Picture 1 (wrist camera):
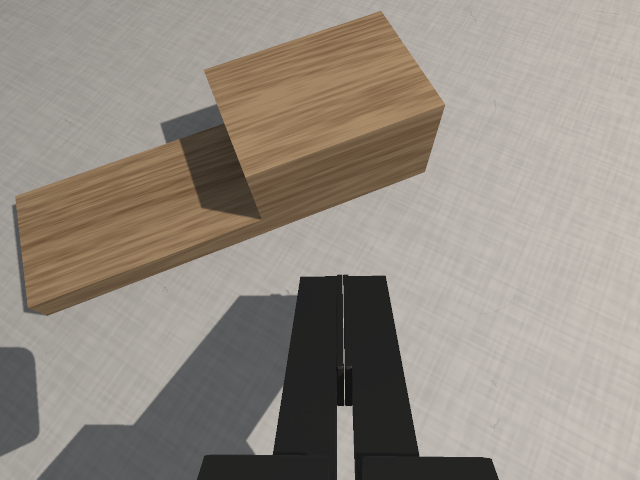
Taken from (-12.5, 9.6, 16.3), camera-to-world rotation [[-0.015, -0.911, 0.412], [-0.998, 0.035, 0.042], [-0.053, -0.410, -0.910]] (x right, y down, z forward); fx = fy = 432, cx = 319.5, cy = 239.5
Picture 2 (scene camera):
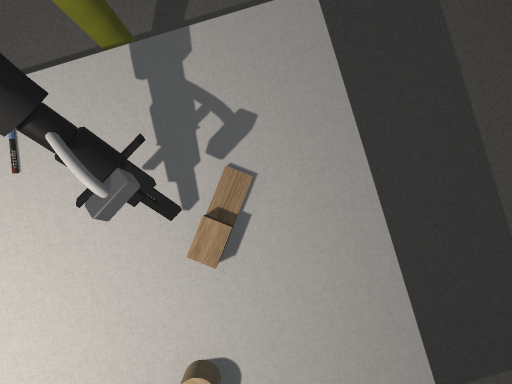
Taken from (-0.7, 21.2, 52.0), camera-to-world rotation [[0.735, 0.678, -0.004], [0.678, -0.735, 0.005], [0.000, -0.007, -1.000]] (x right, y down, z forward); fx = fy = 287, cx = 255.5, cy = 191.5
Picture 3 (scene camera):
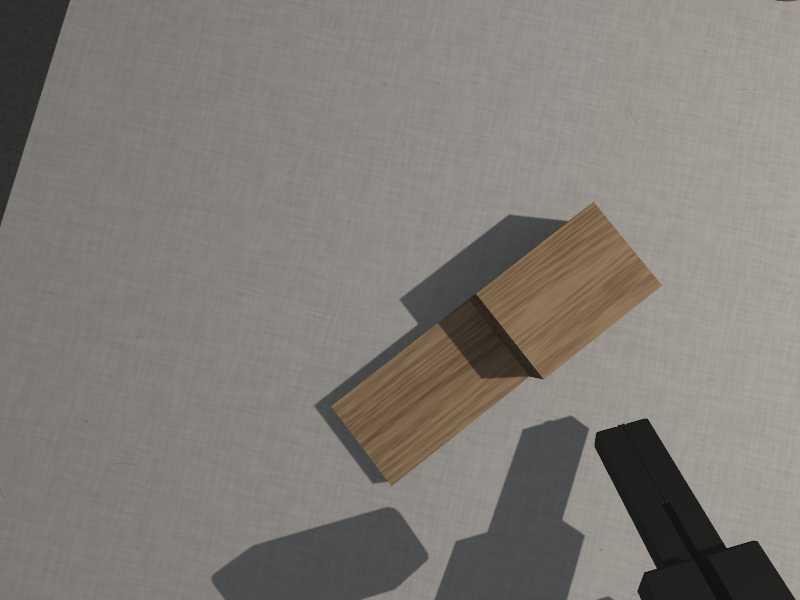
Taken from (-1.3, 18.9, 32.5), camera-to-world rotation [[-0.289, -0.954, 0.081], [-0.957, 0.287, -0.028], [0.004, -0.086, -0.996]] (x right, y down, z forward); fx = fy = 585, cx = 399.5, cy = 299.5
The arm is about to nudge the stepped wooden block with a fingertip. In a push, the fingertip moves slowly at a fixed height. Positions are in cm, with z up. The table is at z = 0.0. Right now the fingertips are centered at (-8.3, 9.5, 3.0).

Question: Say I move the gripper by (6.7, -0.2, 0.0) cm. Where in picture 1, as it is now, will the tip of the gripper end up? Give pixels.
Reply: (342, 123)

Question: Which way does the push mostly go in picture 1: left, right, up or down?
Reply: up

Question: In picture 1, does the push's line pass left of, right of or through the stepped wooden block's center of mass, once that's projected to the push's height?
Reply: Right of it

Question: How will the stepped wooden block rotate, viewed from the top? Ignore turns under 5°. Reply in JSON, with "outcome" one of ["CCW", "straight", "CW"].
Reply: {"outcome": "CCW"}

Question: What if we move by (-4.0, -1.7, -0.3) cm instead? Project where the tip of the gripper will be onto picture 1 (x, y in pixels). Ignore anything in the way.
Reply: (407, 426)

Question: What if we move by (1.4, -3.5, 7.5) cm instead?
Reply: (542, 75)
